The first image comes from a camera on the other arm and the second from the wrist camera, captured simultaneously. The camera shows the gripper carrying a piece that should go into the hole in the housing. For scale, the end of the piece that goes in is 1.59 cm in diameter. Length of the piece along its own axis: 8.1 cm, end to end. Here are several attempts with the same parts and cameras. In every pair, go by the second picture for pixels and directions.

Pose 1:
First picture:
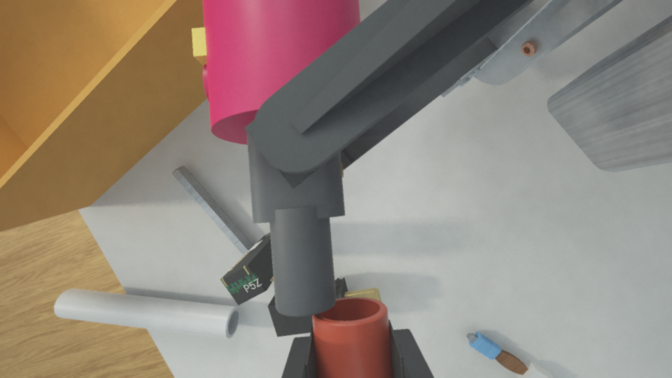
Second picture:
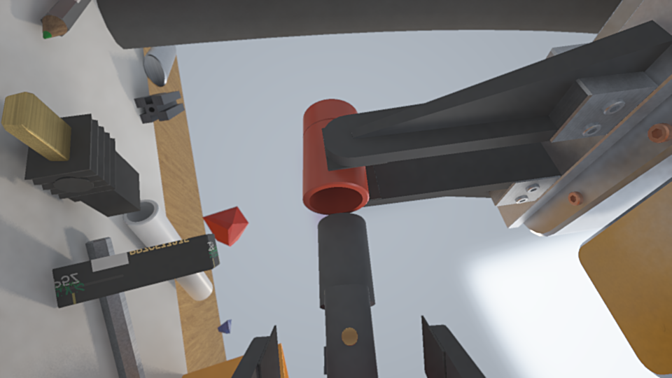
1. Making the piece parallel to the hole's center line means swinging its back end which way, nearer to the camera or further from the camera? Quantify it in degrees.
0 degrees
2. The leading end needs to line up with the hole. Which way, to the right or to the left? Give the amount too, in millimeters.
Left, 1.3 mm
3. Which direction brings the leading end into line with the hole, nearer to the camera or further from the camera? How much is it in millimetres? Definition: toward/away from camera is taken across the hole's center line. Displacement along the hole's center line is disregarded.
Nearer, 11.2 mm
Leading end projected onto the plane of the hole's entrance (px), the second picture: (341, 217)

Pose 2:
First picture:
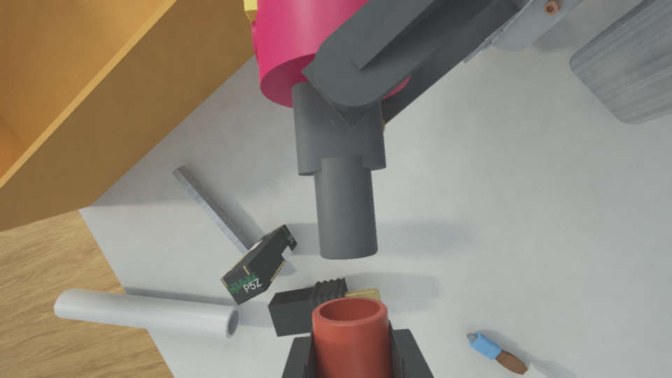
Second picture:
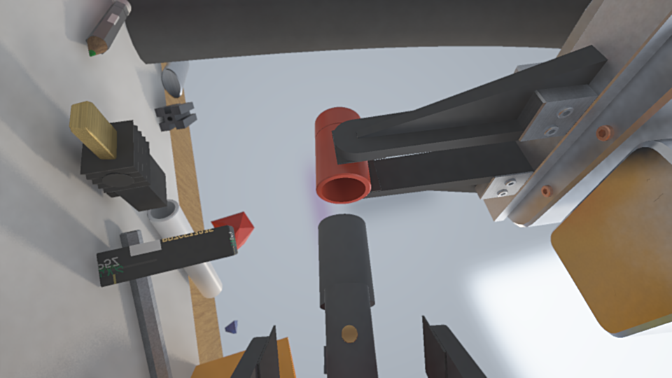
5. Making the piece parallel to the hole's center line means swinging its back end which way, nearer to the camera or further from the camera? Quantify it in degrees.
0 degrees
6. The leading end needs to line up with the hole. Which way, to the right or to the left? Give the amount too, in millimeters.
Right, 1.5 mm
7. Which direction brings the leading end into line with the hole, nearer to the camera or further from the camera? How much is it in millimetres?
Further, 1.1 mm
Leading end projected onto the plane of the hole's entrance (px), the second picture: (339, 189)

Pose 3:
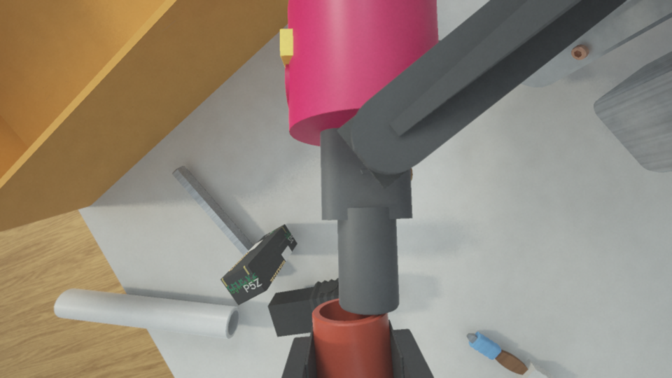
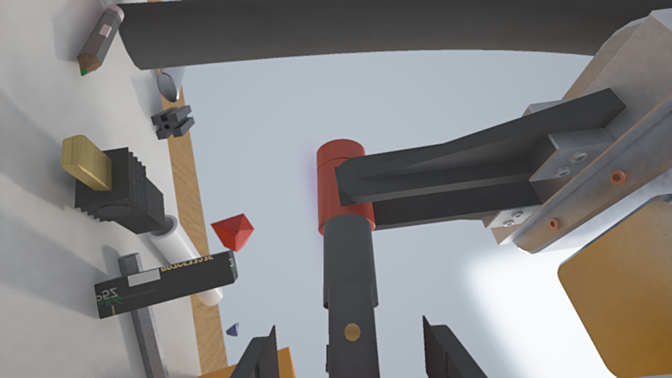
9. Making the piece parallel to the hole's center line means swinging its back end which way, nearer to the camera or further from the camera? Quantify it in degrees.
Further, 3 degrees
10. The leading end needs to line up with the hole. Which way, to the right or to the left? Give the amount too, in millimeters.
Left, 0.3 mm
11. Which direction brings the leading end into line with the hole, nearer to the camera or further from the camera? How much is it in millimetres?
Further, 5.2 mm
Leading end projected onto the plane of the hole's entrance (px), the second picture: (346, 223)

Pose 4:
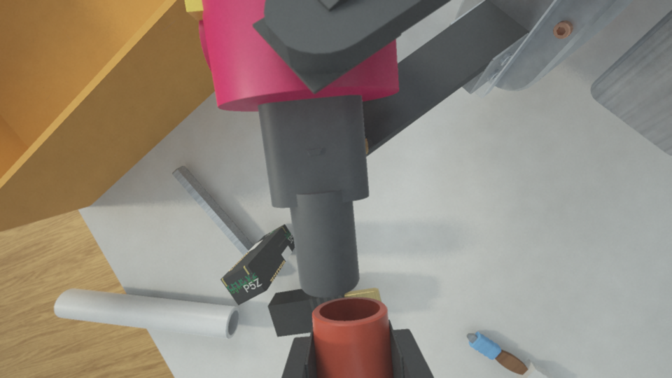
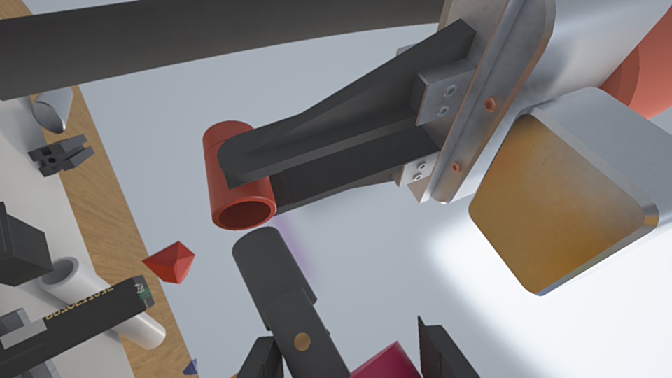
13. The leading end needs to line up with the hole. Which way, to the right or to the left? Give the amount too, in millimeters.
Left, 1.4 mm
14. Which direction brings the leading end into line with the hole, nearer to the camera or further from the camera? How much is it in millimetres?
Nearer, 4.4 mm
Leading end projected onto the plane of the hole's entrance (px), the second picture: (251, 220)

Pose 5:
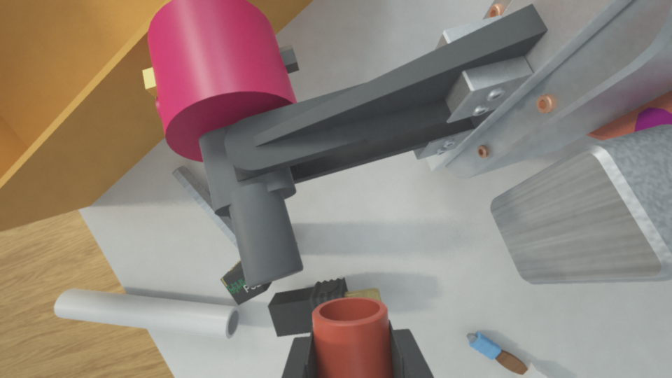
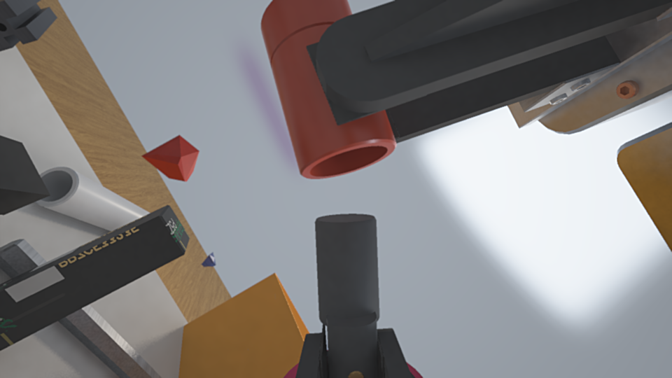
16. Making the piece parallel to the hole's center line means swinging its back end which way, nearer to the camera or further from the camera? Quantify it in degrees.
Nearer, 13 degrees
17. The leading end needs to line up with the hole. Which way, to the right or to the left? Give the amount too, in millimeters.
Right, 4.3 mm
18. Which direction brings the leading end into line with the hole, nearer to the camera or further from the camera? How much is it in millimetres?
Nearer, 19.1 mm
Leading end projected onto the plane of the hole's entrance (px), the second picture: (335, 185)
